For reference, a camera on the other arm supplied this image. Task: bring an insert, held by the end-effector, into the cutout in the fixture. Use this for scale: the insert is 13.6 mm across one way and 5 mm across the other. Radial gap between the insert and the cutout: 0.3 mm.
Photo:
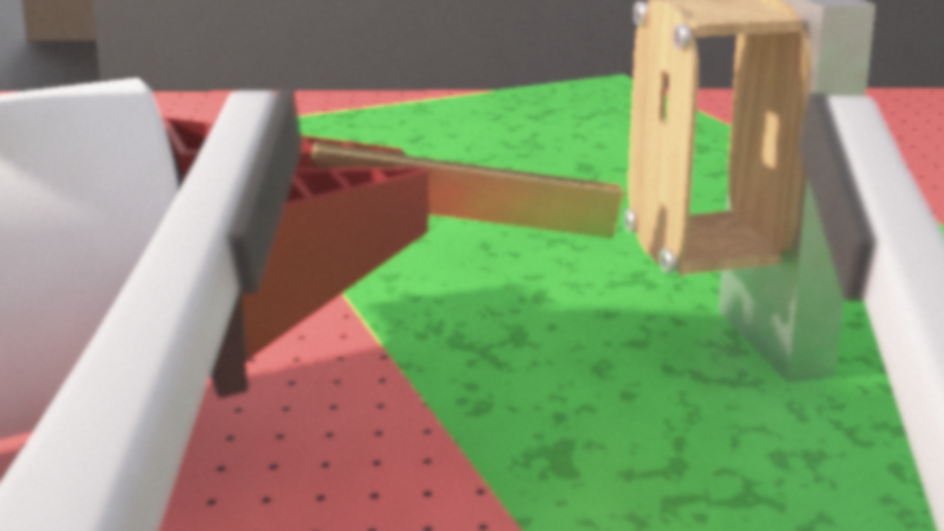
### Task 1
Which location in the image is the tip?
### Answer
(617, 211)
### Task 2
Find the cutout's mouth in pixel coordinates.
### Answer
(663, 98)
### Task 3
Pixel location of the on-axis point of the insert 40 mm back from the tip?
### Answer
(464, 191)
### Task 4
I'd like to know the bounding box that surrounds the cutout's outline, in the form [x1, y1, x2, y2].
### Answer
[658, 68, 669, 127]
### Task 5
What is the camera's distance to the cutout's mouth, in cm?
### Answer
28.3 cm
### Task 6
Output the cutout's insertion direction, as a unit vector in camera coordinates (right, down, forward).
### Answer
[0.96, -0.05, 0.27]
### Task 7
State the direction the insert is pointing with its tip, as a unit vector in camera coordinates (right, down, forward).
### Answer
[0.98, 0.15, 0.15]
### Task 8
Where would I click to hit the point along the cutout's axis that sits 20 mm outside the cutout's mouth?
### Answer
(590, 102)
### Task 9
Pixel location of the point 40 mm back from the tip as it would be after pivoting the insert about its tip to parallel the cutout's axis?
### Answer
(465, 226)
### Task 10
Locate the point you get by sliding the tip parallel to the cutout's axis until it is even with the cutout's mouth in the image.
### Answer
(662, 207)
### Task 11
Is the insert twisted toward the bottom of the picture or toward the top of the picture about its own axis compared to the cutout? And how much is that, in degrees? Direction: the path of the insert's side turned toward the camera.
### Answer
0°
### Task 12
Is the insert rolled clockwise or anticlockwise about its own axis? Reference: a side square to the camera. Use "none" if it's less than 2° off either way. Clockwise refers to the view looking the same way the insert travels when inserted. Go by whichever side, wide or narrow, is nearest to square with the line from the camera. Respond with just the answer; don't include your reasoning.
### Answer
Clockwise
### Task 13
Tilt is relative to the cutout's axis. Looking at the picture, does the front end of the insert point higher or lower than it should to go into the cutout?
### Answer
lower
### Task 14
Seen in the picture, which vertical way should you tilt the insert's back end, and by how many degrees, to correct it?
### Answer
Down, 12°
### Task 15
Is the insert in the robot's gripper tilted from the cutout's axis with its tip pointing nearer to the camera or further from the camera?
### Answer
Nearer
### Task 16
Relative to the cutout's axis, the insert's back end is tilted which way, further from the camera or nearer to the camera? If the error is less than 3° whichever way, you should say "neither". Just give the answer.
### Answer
Further
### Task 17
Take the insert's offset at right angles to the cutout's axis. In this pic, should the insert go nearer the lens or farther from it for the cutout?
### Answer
Nearer
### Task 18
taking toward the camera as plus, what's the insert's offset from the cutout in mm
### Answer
-7.4 mm
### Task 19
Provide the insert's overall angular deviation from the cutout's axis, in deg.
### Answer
13°
